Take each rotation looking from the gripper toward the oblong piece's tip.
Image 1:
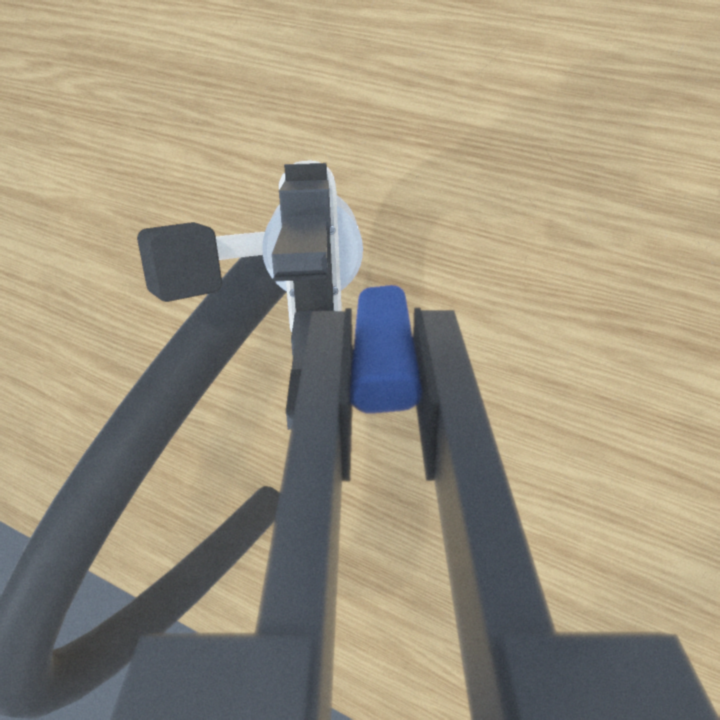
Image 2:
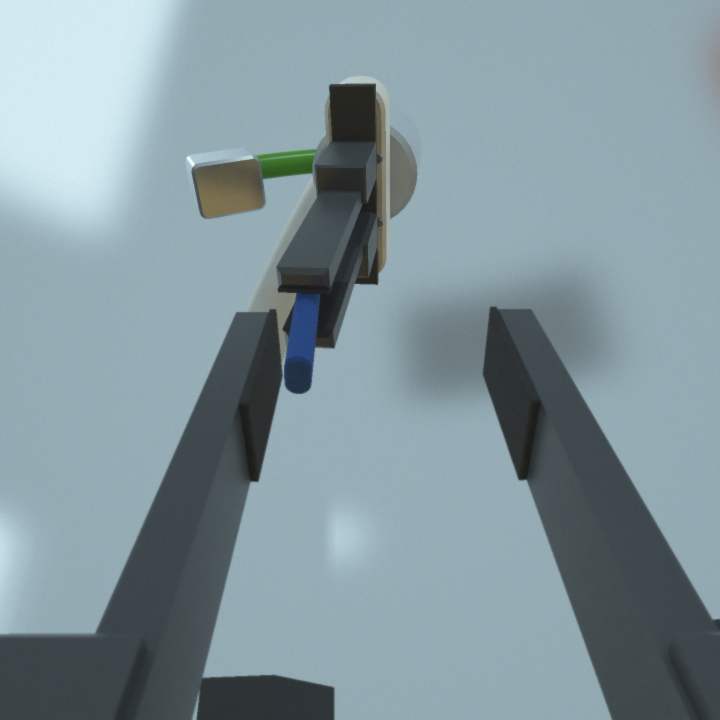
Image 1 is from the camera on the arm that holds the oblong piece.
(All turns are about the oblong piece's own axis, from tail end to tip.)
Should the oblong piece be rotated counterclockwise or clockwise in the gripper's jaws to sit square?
clockwise
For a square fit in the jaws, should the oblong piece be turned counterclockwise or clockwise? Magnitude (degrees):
clockwise, 5°
